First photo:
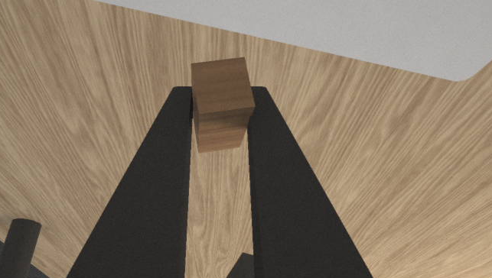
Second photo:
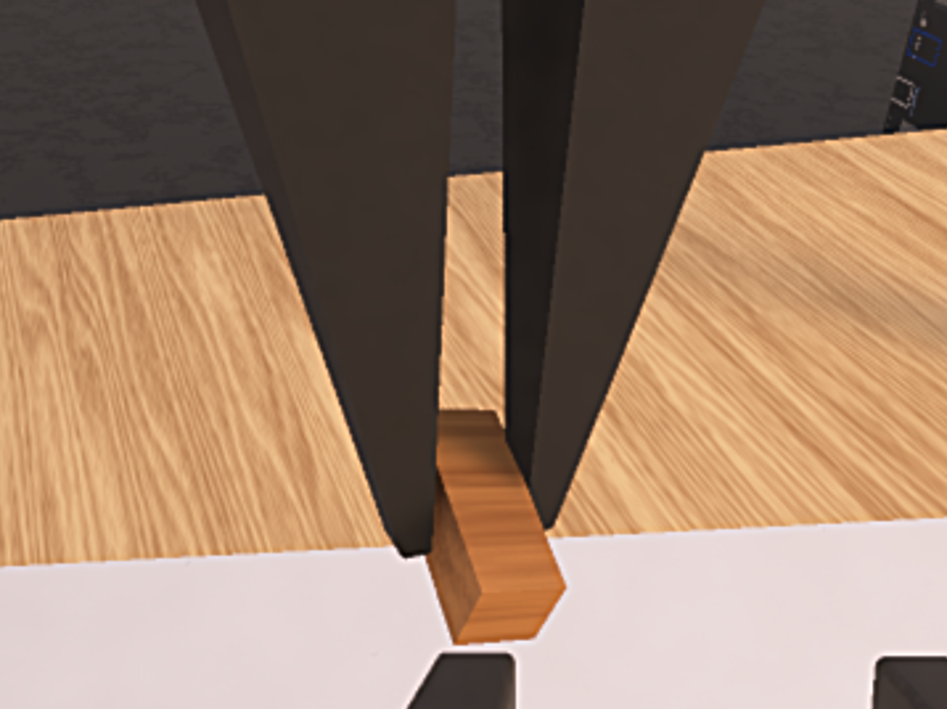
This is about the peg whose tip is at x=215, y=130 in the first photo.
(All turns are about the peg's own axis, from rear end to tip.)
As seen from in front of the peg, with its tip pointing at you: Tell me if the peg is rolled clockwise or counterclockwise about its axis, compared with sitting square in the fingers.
clockwise
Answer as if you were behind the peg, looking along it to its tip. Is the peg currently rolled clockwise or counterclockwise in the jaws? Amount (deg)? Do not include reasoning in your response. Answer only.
10° counterclockwise
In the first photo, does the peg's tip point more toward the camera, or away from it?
away
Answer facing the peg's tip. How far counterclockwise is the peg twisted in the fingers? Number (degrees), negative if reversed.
-10
